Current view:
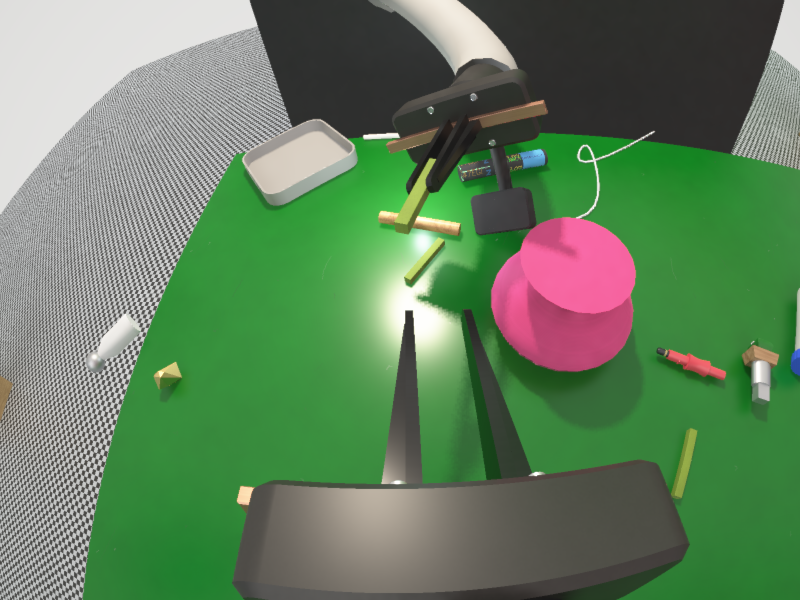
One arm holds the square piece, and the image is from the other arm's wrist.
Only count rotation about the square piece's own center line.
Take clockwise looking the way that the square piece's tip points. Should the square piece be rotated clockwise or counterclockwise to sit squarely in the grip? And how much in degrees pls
23 degrees clockwise
